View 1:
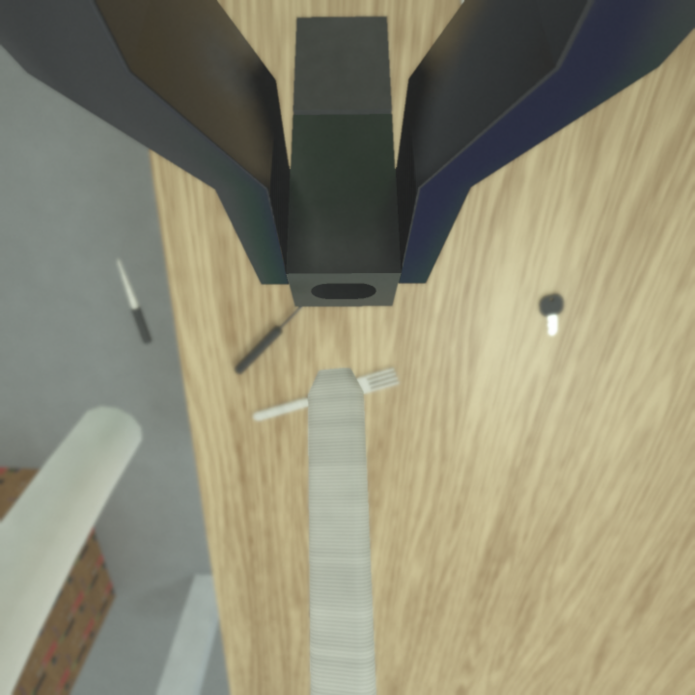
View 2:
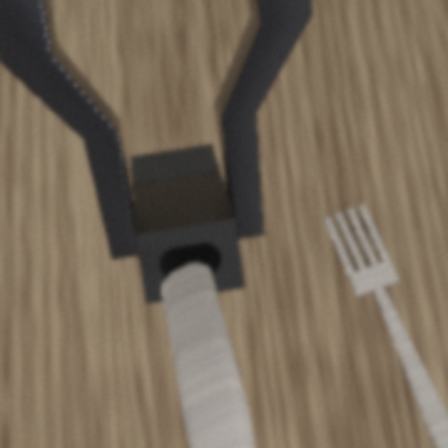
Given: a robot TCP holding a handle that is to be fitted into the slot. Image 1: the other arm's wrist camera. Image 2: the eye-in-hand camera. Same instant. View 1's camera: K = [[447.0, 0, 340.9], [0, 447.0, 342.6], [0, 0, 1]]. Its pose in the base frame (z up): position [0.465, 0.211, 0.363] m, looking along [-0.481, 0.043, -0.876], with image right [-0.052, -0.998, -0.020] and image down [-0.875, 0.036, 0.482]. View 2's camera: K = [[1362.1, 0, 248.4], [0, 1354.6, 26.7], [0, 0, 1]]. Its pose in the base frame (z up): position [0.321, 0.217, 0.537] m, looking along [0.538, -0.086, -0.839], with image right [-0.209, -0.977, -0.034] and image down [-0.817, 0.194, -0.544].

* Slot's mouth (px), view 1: [343, 291]
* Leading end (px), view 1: [334, 370]
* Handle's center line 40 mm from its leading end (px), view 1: [341, 631]
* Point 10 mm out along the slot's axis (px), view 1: [343, 340]
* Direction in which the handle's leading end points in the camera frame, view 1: [-0.03, -0.96, 0.26]
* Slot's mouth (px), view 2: [190, 261]
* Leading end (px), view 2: [184, 273]
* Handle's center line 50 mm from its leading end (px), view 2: [212, 399]
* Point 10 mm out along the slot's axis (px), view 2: [193, 278]
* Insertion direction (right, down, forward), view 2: [-0.10, -0.15, 0.98]
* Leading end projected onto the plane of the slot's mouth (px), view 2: [180, 246]
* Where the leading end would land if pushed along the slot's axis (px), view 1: [334, 283]

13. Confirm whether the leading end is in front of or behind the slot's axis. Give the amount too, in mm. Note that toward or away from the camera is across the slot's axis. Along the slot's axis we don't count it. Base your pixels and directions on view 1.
In front, 3.5 mm

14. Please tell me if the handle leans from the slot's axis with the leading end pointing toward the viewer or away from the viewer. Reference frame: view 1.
Toward

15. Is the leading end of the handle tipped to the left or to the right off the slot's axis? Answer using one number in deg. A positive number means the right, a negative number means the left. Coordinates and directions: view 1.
-1

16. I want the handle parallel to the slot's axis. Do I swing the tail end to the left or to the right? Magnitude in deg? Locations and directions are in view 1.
Left, 1°

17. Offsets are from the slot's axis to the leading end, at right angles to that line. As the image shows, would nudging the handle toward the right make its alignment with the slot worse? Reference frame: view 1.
No

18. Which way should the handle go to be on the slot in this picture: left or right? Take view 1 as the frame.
right

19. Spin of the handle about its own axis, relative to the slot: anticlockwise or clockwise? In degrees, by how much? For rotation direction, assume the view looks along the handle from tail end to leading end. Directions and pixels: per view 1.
Anticlockwise, 18°

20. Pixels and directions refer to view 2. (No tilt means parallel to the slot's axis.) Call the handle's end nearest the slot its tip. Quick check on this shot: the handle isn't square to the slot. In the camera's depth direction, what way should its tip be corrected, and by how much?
Away from the camera, 4°

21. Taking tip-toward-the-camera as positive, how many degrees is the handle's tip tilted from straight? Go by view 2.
4 degrees
